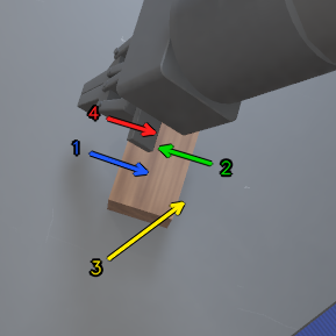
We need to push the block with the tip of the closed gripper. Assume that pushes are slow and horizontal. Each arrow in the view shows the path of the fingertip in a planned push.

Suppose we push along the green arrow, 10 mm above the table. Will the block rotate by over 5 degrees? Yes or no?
Yes
